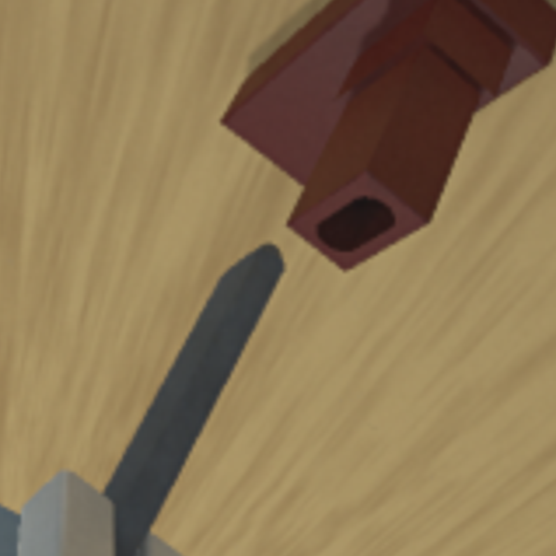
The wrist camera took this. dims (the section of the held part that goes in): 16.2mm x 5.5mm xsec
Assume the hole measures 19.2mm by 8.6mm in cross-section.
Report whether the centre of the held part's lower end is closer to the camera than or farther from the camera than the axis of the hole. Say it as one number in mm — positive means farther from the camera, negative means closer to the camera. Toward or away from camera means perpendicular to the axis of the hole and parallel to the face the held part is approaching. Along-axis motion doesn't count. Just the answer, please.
-4.2
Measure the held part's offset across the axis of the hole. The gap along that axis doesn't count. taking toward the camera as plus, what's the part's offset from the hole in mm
+4.2 mm
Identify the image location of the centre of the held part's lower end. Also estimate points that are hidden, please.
(261, 256)
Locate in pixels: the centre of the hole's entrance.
(354, 225)
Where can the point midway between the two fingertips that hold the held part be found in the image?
(108, 533)
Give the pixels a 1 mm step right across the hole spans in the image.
5.6
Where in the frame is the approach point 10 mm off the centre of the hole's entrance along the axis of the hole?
(336, 265)
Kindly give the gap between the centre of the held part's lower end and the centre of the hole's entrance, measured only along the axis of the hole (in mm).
18.4 mm
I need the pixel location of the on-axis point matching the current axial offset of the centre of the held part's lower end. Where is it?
(319, 300)
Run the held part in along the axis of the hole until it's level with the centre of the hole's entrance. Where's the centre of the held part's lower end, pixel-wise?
(299, 181)
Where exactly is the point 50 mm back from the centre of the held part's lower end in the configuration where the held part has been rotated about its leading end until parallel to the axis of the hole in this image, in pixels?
(135, 502)
